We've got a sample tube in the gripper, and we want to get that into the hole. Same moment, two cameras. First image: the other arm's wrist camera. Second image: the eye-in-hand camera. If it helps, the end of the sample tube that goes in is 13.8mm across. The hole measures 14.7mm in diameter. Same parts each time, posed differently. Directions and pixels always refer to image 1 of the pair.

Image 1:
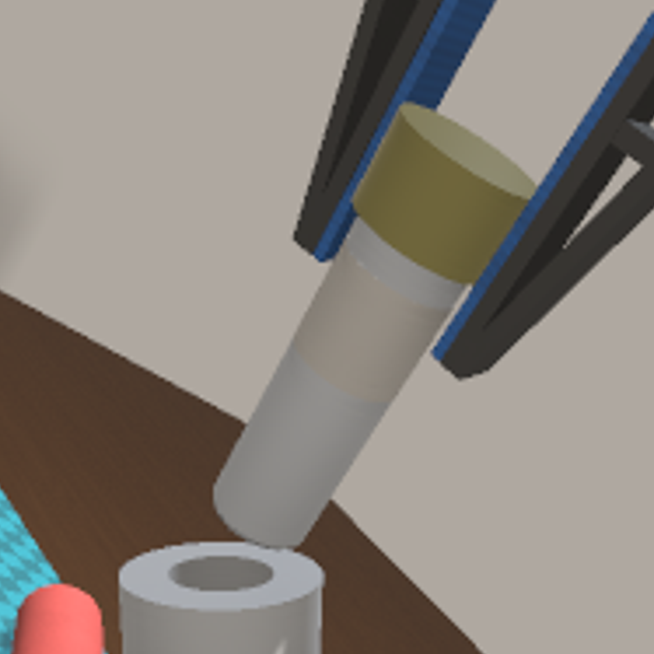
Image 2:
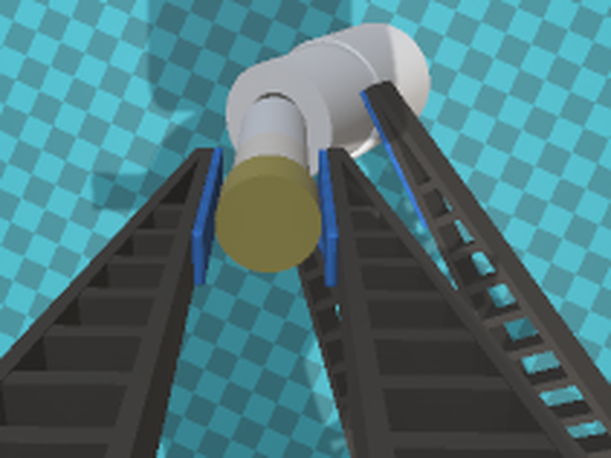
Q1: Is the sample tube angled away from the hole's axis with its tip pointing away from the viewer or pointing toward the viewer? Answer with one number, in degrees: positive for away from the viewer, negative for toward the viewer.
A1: +20

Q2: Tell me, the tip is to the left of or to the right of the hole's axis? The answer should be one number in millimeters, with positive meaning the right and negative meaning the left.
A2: +4.9
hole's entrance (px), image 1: x=220, y=572

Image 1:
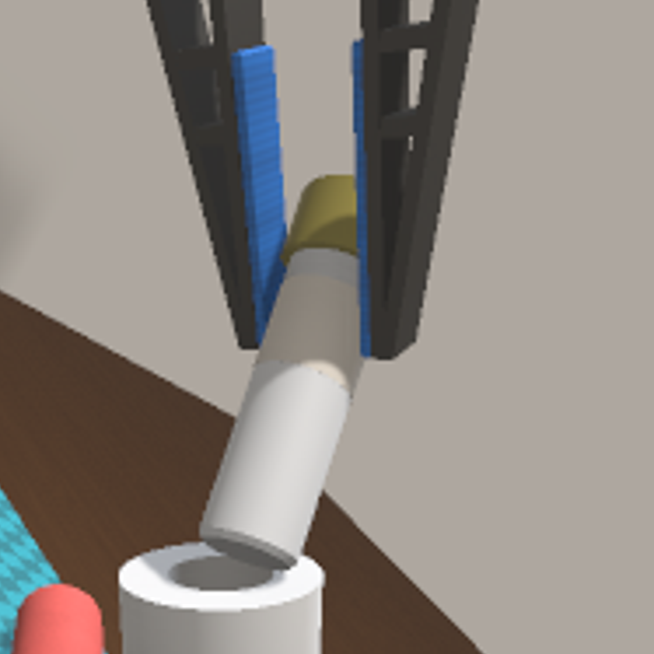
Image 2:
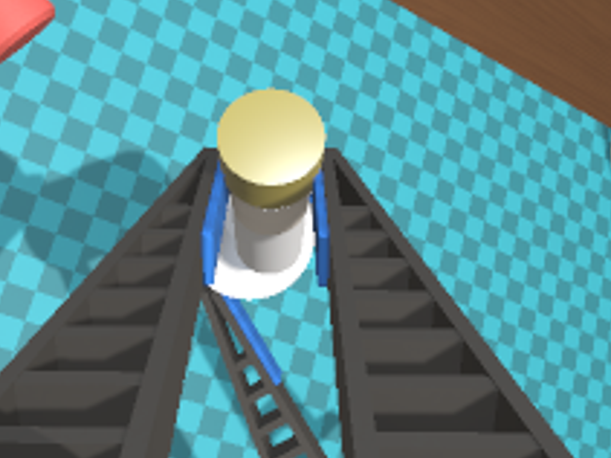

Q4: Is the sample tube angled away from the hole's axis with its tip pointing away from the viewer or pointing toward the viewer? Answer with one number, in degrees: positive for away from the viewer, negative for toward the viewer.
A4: -30

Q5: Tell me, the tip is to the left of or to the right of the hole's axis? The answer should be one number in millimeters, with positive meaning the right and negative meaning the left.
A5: +3.4
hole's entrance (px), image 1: x=220, y=572

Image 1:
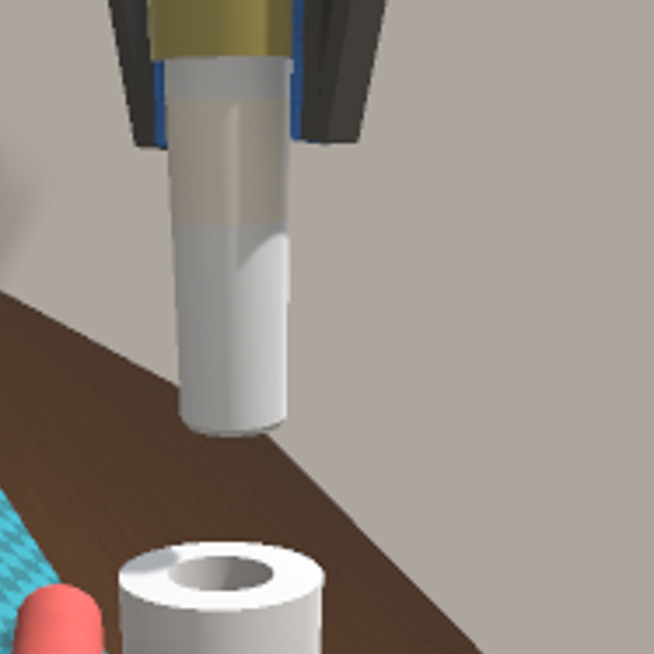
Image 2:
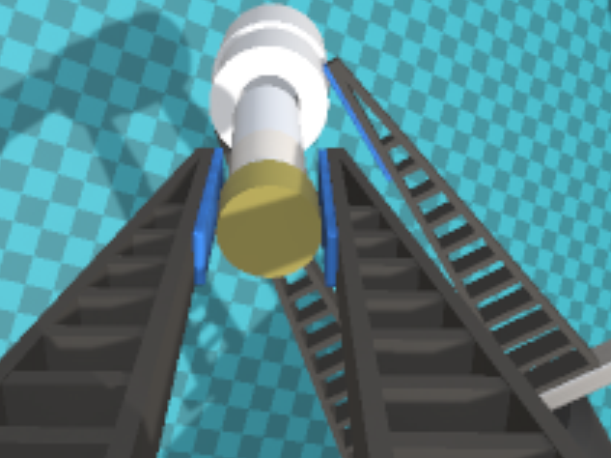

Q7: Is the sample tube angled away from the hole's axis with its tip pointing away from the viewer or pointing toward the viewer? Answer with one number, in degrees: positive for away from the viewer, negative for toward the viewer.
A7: +5

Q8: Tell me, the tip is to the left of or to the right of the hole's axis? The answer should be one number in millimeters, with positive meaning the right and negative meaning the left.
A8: +1.9
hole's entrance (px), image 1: x=220, y=572
